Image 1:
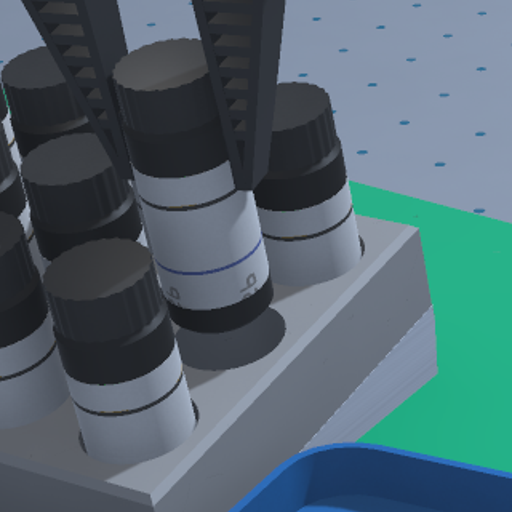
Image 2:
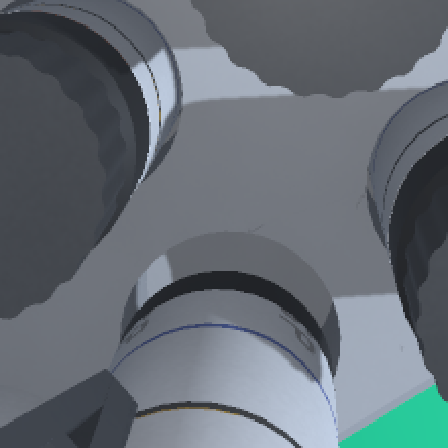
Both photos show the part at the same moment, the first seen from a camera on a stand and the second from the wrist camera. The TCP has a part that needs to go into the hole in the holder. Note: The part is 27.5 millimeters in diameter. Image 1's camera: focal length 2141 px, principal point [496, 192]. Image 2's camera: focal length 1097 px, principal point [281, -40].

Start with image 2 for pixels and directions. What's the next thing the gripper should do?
It's lined up and straight, so guide it straight in.
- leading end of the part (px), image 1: [222, 306]
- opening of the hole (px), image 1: [229, 335]
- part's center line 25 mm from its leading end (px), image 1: [203, 225]
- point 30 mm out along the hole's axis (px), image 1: [206, 240]
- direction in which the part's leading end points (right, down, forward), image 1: [0.12, 0.84, 0.52]
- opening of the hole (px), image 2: [230, 340]
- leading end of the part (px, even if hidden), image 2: [224, 371]
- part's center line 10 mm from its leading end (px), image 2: [218, 407]
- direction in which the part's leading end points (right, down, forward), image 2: [0.02, -0.05, 1.00]
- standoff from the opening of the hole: 0.94 cm
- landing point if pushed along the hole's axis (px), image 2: [229, 342]
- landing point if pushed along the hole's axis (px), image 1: [229, 336]

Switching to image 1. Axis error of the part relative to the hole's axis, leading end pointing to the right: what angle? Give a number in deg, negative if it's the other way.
0
